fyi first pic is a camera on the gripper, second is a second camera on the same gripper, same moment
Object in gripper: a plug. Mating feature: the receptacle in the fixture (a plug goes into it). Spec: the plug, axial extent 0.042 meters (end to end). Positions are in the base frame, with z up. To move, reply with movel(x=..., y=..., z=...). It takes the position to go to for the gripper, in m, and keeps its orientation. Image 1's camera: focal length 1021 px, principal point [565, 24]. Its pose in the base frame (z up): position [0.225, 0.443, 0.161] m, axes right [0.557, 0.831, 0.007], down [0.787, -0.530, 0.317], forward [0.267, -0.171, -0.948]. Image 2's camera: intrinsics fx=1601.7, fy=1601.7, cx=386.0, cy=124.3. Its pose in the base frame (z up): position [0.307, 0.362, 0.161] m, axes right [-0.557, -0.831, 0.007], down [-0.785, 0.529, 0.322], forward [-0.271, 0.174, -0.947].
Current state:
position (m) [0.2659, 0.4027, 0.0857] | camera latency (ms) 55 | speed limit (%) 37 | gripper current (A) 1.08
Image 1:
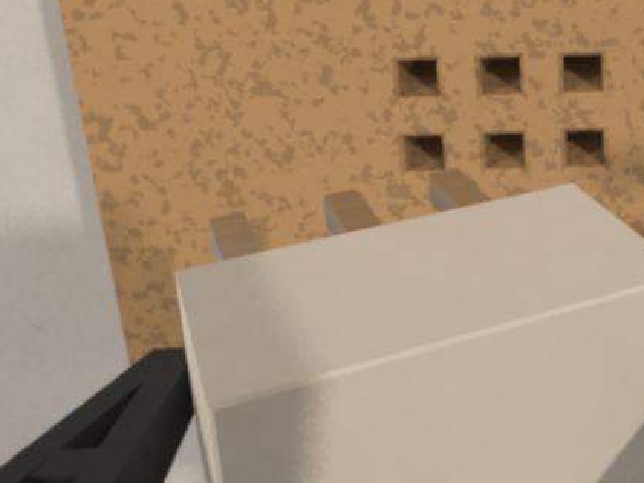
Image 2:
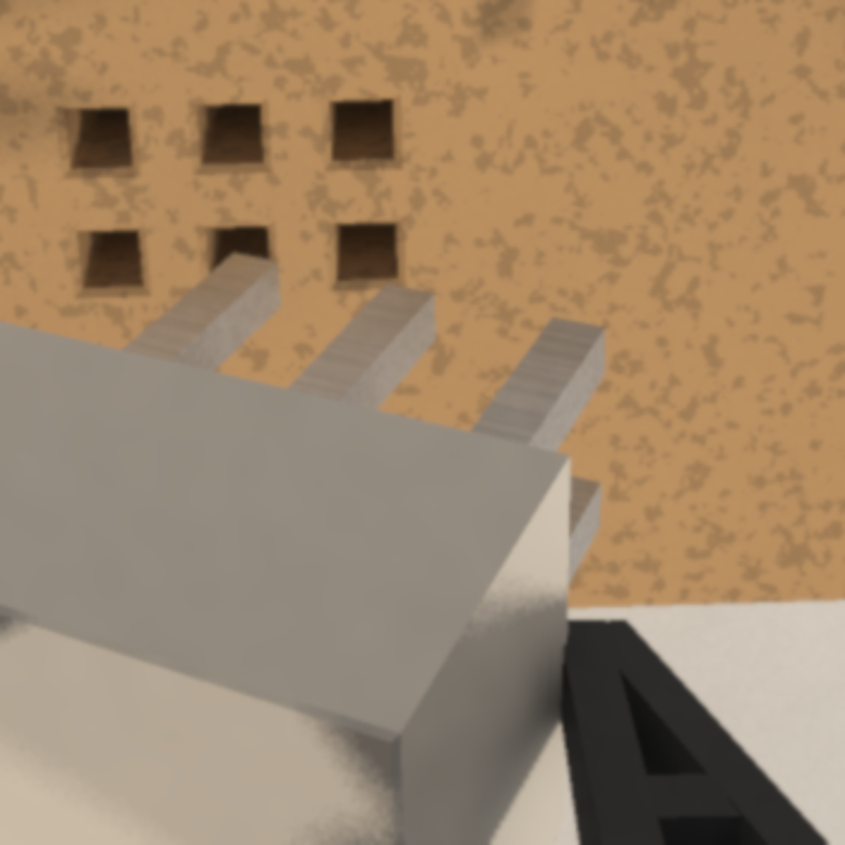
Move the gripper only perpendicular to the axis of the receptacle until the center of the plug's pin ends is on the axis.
movel(x=0.2741, y=0.4160, z=0.0857)
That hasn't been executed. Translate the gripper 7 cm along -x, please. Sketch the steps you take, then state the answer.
Now at [0.2659, 0.4027, 0.0857]
Move by [-0.0700, 0.0000, 0.0000]
x: 0.2659 - 0.0700 = 0.1959
y: 0.4027 + 0.0000 = 0.4027
z: 0.0857 + 0.0000 = 0.0857
=> movel(x=0.1959, y=0.4027, z=0.0857)
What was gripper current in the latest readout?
1.08 A
